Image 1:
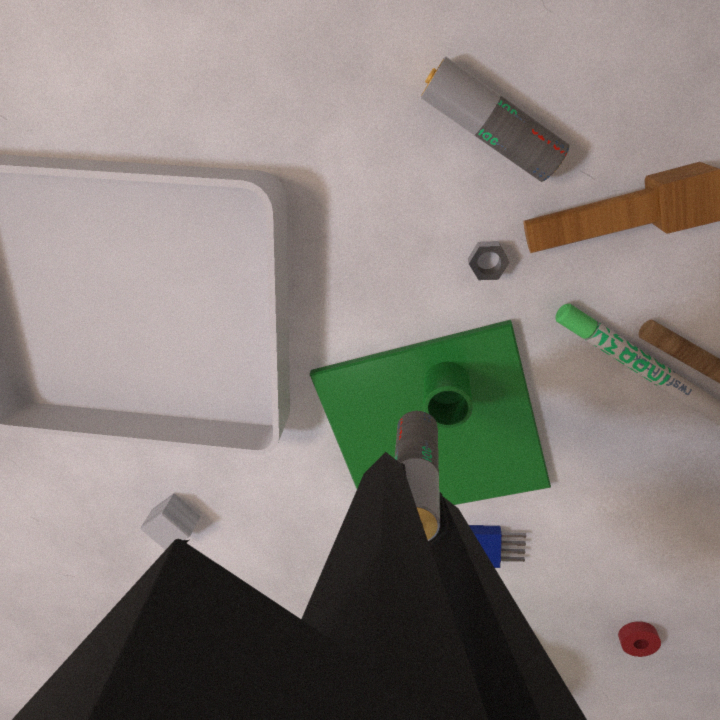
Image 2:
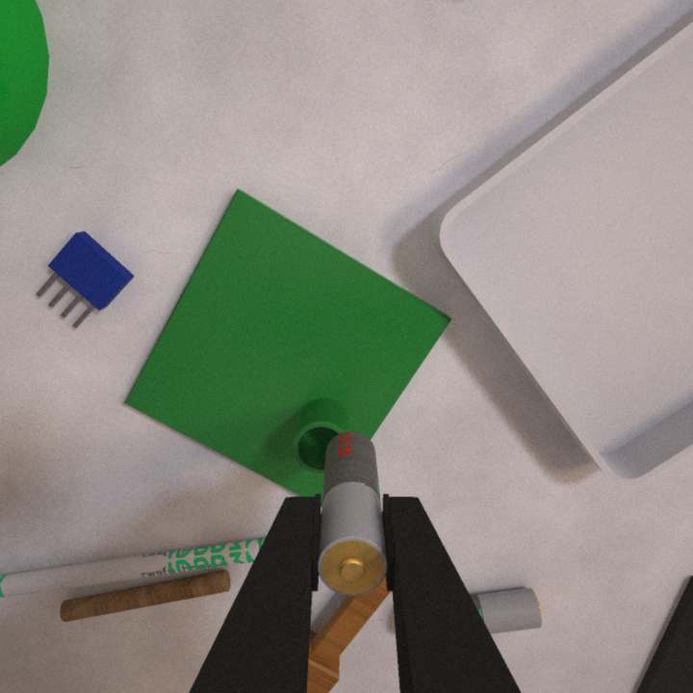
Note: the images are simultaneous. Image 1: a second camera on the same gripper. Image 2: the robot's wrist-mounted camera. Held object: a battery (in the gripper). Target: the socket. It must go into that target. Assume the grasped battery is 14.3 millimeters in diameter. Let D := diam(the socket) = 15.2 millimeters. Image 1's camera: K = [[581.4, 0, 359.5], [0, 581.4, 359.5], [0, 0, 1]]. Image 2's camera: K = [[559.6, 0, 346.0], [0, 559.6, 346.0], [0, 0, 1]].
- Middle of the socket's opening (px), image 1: (448, 408)
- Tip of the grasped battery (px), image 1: (417, 427)
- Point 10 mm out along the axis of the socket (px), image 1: (448, 422)
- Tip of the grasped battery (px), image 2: (350, 453)
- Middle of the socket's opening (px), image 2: (321, 448)
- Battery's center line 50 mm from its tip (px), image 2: (352, 567)
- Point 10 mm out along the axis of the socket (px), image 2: (320, 463)
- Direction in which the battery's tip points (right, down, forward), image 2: [0.00, -0.28, 0.96]
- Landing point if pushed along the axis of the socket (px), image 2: (350, 430)
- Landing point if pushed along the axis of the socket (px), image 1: (418, 404)

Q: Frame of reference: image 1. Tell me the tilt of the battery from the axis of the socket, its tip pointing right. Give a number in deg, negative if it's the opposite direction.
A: 0

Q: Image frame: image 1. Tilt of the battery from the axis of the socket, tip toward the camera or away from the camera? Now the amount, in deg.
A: 0°

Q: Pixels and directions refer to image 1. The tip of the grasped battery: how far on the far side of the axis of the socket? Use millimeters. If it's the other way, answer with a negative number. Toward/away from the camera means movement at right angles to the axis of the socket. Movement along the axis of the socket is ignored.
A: -2

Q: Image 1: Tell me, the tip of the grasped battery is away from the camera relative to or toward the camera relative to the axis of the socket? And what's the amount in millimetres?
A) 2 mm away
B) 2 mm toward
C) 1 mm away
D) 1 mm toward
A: B

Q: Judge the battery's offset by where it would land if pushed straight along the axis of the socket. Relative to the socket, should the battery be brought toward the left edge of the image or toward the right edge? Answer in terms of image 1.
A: It should be brought toward the right edge.
